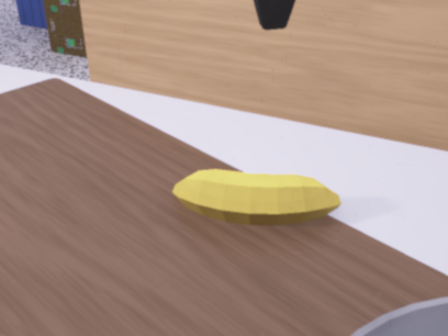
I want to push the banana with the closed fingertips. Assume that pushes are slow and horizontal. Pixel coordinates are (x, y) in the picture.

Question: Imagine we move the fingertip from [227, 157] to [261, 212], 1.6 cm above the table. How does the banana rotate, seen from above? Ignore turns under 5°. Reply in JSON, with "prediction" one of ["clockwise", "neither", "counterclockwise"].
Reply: {"prediction": "counterclockwise"}
